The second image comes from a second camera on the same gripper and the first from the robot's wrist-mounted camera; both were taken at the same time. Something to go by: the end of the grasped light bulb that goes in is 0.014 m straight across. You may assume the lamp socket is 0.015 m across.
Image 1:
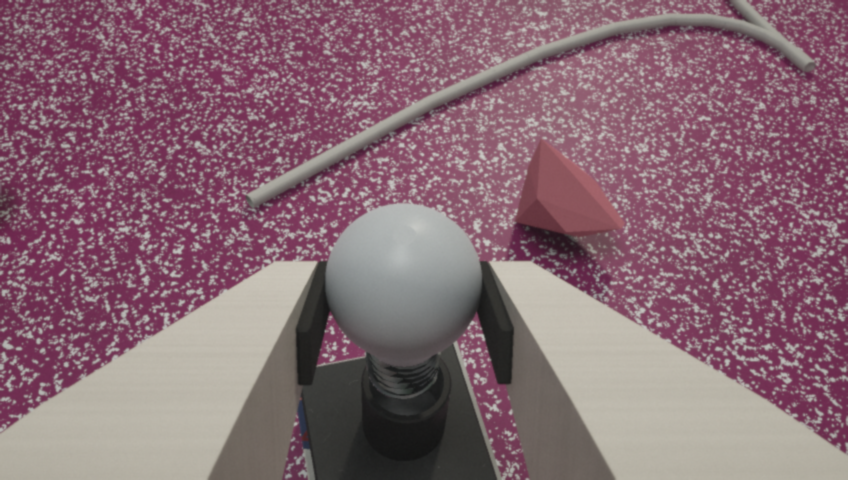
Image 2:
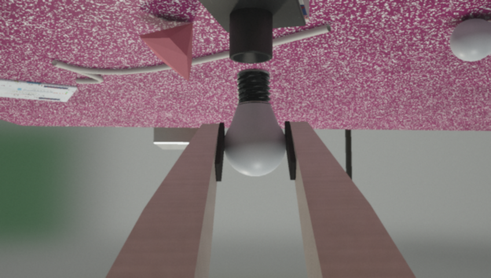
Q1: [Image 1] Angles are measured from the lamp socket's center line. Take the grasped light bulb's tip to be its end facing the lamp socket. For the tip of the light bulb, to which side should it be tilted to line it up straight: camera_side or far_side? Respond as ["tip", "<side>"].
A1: ["tip", "camera_side"]
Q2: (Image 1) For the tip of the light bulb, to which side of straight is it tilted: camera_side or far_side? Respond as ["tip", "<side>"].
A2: ["tip", "far_side"]
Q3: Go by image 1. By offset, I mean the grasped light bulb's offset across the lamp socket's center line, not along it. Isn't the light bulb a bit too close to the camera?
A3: Yes
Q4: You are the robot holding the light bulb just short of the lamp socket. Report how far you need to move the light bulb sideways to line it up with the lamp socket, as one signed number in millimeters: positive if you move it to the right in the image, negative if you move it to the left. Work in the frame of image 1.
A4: +0.9 mm
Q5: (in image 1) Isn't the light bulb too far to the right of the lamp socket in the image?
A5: No
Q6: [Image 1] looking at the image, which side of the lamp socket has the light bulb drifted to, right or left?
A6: left
